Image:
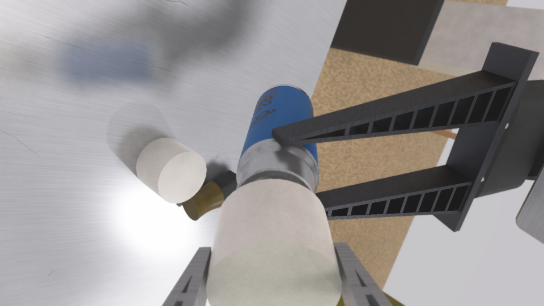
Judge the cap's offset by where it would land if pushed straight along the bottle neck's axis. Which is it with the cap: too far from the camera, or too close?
Too close to the camera, 1.1 mm.
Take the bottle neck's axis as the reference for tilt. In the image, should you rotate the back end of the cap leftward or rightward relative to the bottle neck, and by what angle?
Leftward, 5°
